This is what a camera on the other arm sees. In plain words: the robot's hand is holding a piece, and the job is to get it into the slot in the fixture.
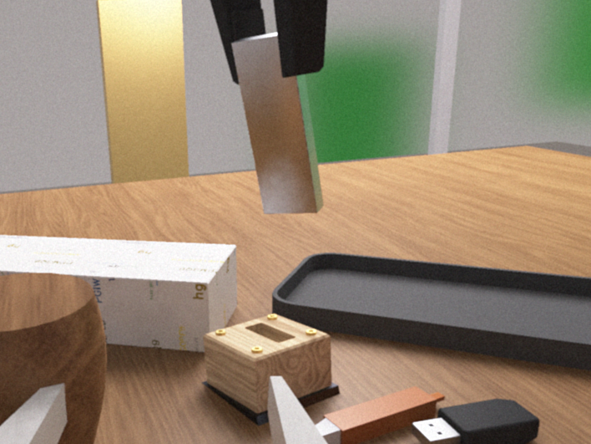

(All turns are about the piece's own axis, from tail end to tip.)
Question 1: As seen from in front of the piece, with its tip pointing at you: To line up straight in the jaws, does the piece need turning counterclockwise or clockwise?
counterclockwise

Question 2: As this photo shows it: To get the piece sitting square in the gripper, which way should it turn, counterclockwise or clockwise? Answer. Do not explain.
clockwise

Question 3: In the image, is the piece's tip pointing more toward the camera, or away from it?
away

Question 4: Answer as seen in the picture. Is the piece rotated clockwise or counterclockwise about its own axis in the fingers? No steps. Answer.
counterclockwise
